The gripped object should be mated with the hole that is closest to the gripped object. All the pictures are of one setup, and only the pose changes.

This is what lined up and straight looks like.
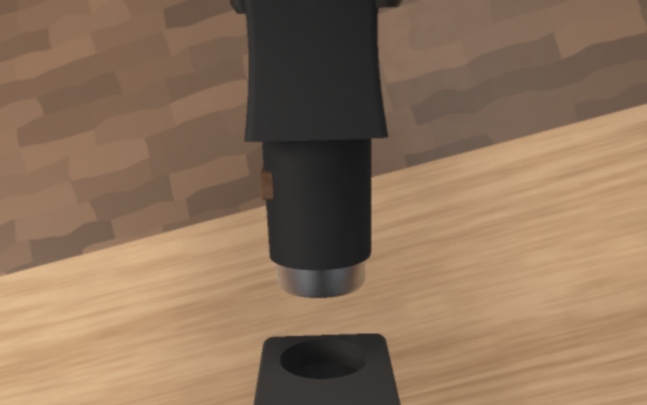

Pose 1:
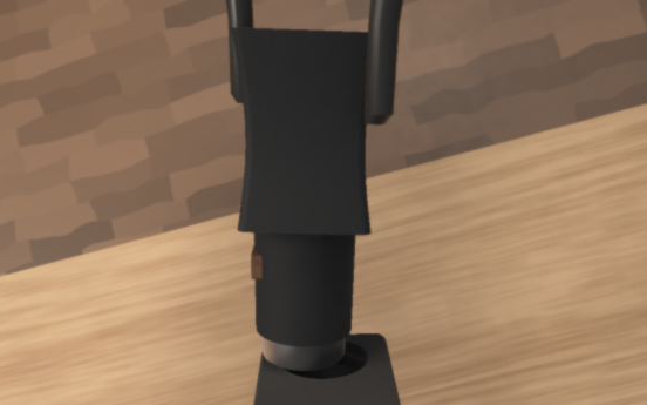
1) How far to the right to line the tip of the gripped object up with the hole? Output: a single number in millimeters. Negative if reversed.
+5

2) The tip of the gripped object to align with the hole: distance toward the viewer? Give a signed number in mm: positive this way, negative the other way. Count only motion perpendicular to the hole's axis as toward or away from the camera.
+2

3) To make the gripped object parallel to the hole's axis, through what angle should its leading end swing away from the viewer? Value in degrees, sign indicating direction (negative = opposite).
0
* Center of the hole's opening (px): (323, 357)

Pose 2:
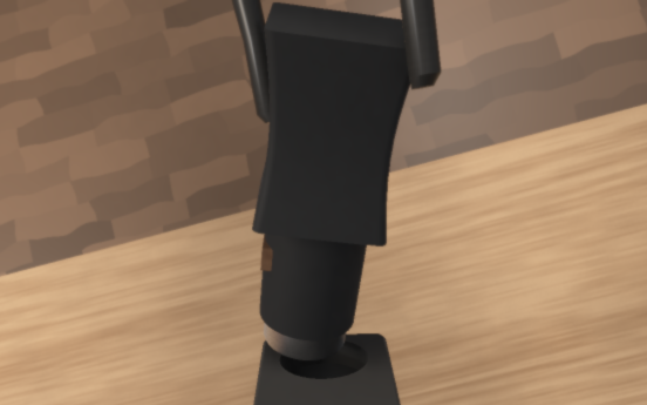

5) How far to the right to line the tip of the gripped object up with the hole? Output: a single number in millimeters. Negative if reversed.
+5

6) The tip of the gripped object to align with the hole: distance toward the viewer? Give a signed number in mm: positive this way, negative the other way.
+6

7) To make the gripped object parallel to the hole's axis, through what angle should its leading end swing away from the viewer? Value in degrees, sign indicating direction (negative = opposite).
-10
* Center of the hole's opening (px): (323, 357)

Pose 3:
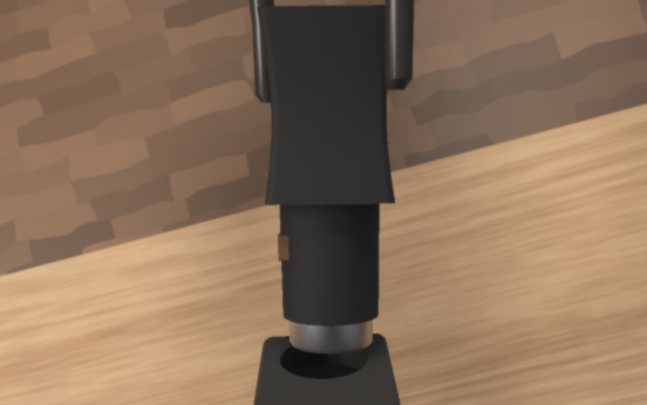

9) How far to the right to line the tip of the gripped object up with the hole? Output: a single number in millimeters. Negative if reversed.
-2

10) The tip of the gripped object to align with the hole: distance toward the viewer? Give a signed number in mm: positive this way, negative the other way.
+2

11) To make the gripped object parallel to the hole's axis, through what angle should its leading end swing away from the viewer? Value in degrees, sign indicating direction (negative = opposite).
+10
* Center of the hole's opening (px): (323, 357)

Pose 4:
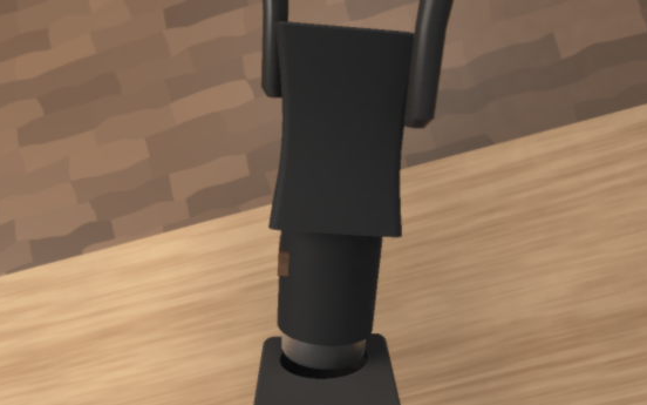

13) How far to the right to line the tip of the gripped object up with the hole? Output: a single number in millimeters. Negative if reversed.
0

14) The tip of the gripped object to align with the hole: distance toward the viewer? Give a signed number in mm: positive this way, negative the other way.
+2

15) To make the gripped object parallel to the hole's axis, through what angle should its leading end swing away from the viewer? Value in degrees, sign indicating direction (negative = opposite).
-1
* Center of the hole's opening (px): (323, 357)

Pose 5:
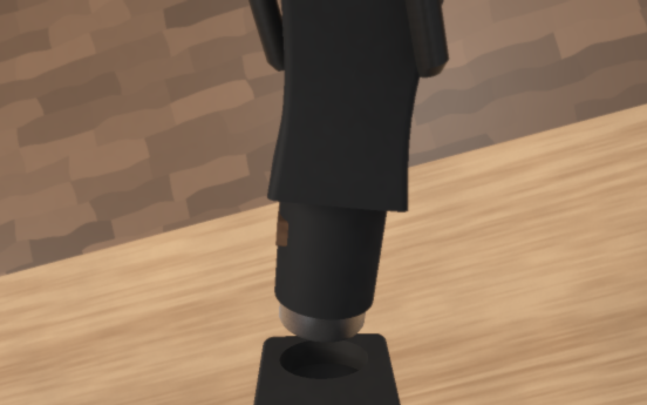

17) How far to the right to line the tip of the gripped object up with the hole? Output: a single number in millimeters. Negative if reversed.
0

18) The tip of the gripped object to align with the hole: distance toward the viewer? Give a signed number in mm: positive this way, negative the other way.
0

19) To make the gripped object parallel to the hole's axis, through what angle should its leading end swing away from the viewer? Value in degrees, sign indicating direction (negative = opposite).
-7
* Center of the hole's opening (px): (323, 357)

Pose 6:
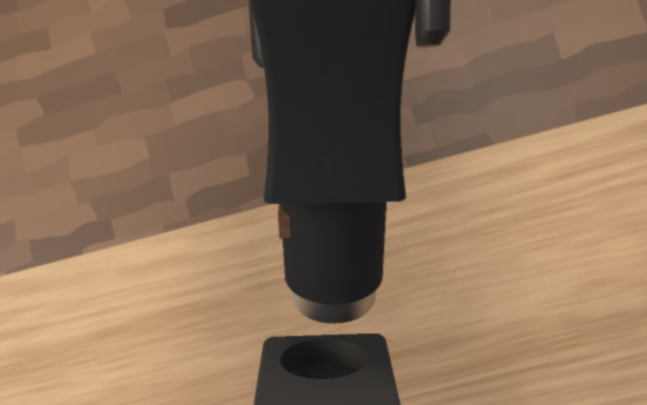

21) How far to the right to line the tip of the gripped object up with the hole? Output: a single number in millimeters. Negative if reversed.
-3

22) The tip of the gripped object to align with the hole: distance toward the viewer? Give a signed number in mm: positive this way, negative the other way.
+5

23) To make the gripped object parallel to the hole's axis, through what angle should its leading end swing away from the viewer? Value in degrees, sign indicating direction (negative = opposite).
-16
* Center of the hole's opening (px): (323, 357)

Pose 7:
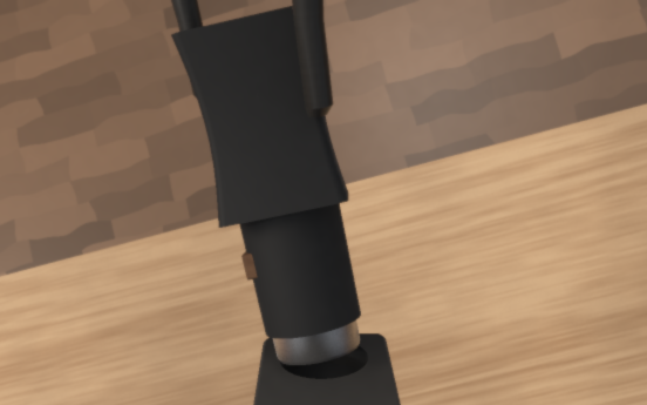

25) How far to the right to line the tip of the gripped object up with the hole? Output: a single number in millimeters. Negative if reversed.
+1

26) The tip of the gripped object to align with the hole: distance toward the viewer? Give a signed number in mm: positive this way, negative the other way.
-2

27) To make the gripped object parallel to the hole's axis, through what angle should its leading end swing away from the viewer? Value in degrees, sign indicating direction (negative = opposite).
+10
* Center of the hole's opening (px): (323, 357)
